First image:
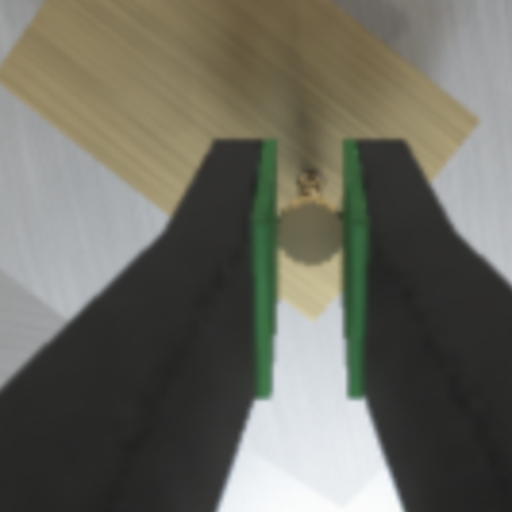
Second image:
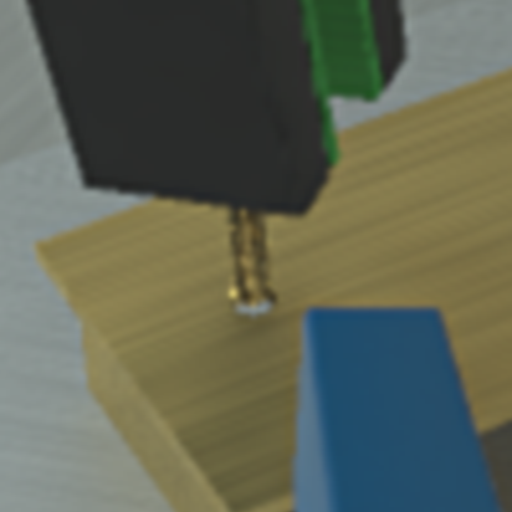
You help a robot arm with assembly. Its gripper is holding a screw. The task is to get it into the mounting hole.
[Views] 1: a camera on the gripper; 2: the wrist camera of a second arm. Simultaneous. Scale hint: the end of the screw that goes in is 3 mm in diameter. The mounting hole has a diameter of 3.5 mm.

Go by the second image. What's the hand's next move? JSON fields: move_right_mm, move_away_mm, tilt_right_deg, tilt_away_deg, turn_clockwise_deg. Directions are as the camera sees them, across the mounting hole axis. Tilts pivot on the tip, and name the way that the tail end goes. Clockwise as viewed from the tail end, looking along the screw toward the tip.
{"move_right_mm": 0.1, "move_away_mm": -0.2, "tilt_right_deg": 0, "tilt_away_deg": 0, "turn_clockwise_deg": 0}
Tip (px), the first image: (309, 183)
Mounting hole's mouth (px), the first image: (310, 181)
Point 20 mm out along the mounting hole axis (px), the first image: (311, 222)
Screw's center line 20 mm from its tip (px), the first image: (310, 225)
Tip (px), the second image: (251, 295)
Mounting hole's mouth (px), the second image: (253, 298)
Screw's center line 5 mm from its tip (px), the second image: (249, 248)
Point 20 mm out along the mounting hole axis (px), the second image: (243, 98)
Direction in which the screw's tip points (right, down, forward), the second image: [0.08, 0.79, 0.61]
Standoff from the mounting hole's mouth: 0 mm
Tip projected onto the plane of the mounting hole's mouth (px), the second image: (251, 297)
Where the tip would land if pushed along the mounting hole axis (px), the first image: (309, 183)
